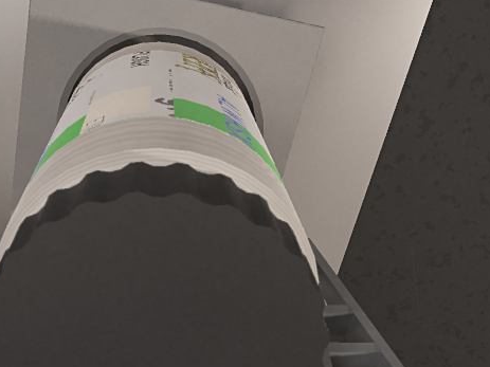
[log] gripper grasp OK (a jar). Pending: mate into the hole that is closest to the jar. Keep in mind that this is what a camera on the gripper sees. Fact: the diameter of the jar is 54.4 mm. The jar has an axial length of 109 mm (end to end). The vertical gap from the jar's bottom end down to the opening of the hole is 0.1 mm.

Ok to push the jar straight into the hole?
Yes. It's lined up and straight, so slide it straight in.
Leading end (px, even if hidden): (158, 136)
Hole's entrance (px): (160, 135)
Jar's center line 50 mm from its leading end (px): (157, 202)
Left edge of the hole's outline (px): (63, 133)
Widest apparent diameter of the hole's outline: 193 px
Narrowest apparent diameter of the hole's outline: 187 px
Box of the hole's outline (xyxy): [63, 35, 255, 222]
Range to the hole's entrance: 19.8 cm
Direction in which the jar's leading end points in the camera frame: [-0.04, -0.45, 0.89]
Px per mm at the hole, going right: 3.4
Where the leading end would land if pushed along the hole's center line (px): (158, 136)
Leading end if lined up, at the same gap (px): (160, 135)
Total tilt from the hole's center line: 0 degrees
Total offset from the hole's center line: 0.1 cm
